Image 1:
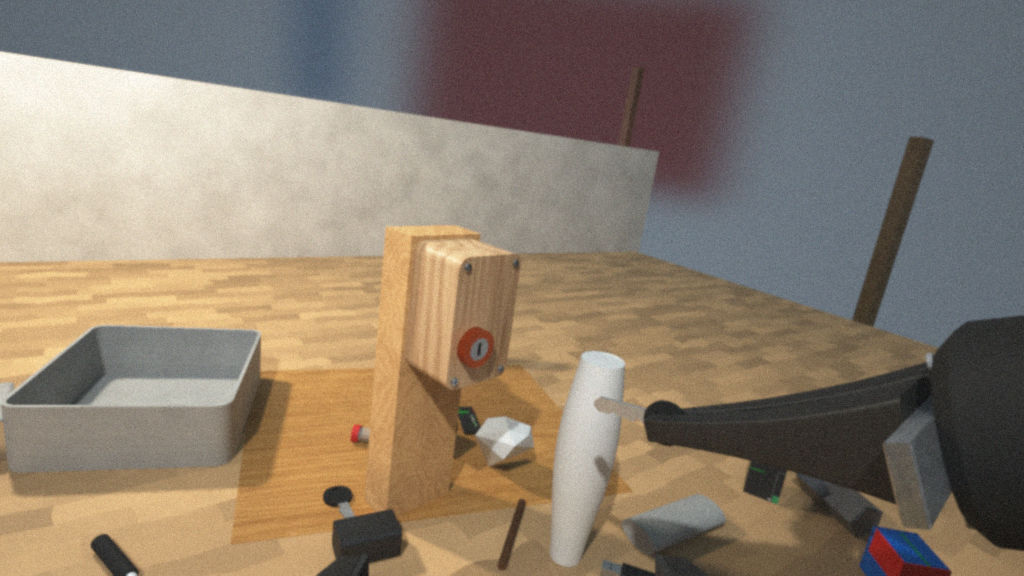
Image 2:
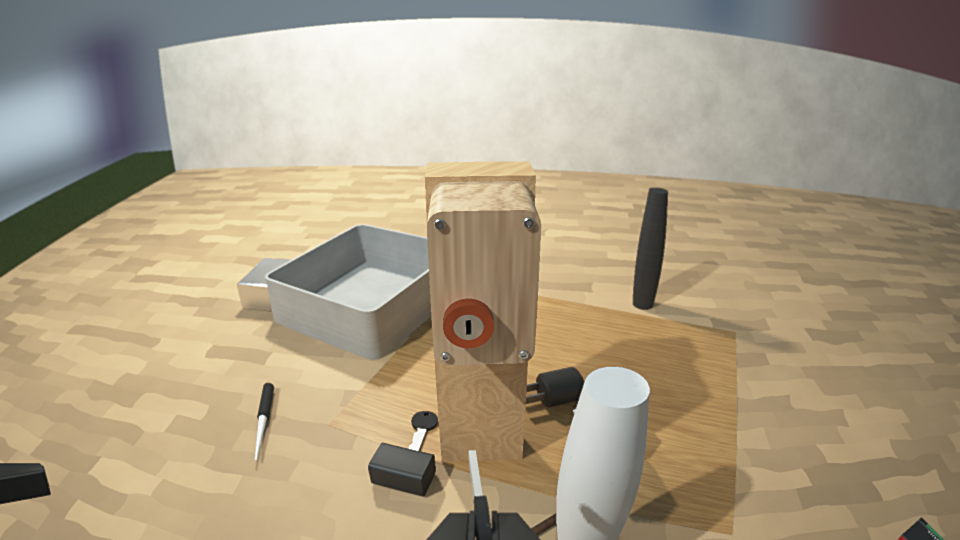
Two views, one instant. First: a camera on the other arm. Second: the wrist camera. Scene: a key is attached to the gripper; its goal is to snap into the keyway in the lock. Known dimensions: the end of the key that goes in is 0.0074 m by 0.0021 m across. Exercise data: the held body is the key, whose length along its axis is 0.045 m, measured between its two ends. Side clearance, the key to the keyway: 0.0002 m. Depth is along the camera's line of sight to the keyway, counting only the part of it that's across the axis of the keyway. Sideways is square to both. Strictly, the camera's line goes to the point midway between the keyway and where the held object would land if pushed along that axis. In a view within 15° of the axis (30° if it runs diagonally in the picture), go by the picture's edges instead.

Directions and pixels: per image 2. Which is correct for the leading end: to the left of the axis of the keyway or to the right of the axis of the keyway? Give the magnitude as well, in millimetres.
0.5 mm left
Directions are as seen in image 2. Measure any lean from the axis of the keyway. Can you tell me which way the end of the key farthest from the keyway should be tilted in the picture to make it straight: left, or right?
Left
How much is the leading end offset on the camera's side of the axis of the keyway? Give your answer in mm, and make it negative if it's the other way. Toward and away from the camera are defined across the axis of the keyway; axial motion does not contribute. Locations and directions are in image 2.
+3.8
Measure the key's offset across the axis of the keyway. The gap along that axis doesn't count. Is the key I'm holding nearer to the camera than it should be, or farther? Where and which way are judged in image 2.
It's nearer than it should be.
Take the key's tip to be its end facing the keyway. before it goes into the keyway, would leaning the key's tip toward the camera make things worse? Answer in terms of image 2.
no
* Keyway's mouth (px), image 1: [479, 349]
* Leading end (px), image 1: [595, 402]
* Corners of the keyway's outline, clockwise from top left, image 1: [478, 343], [481, 342], [480, 355], [476, 356]
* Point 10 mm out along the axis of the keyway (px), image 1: [491, 355]
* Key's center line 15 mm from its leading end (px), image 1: [623, 410]
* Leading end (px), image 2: [471, 454]
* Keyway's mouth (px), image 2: [468, 327]
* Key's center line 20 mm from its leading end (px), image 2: [477, 494]
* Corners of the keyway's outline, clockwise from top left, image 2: [465, 320], [471, 320], [471, 334], [465, 334]
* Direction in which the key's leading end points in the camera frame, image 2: [-0.10, -0.30, 0.95]
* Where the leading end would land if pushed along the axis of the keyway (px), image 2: [467, 320]
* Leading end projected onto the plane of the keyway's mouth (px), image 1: [479, 343]
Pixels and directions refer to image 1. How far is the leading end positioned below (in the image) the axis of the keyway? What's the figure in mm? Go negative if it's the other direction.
-3.1
